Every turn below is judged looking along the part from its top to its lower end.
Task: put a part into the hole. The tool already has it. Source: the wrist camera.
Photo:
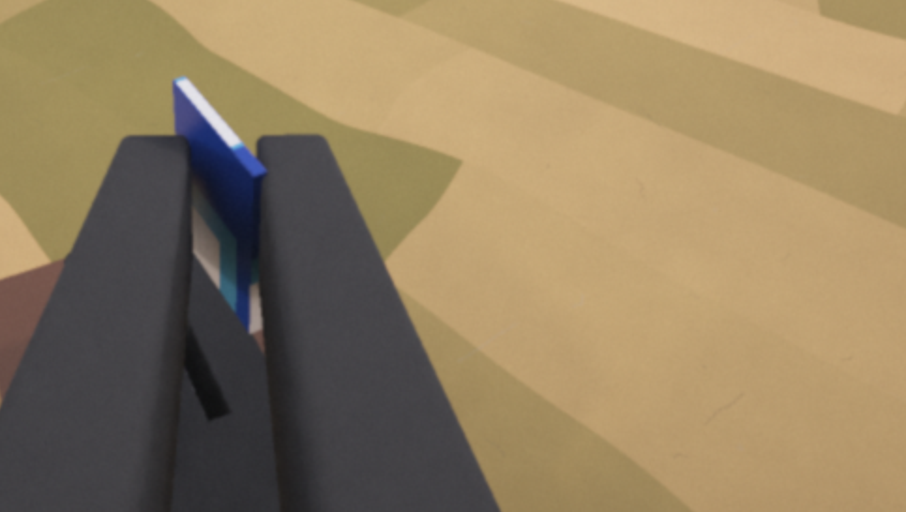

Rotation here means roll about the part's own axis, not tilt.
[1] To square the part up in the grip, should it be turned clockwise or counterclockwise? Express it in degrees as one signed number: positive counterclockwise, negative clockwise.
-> -28
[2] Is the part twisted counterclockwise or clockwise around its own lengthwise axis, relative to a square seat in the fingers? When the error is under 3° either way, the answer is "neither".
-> counterclockwise
